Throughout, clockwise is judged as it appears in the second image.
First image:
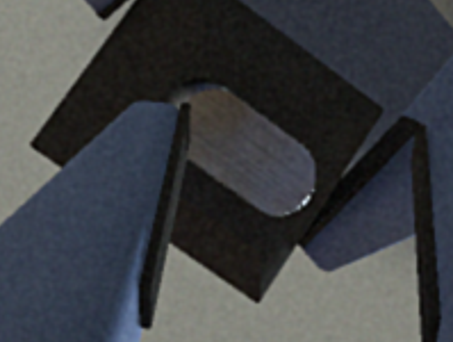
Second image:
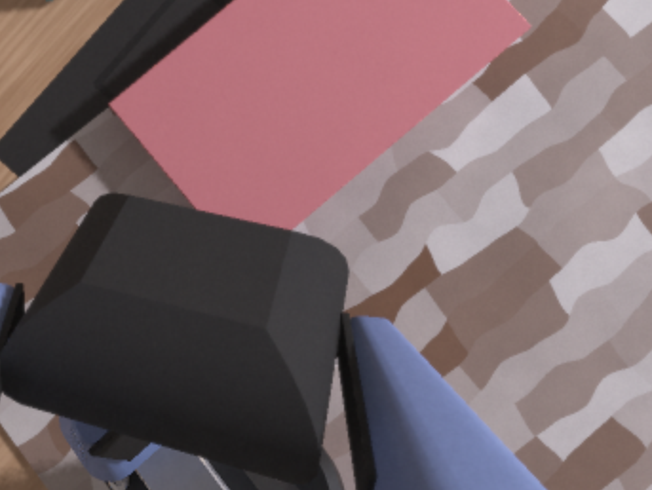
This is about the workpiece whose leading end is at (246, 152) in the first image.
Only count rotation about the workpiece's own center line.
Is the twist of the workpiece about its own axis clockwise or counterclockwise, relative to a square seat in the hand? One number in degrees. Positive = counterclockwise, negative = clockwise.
-12
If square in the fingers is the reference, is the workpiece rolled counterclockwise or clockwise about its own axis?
clockwise
